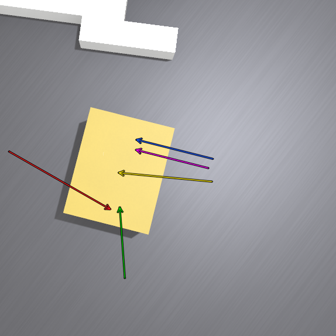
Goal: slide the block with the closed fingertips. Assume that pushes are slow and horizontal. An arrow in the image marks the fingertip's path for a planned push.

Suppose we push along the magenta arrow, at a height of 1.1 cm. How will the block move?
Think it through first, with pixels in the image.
The push goes from (208, 168) to (136, 149).
In the image, it goes mostly left.
The center of mass is at (119, 171).
The push's line passes above the center of mass.
Pushing left, above the center of mass, turns it counterclockwise.
Answer: It slides, and turns counterclockwise by about 35° (seen from above).
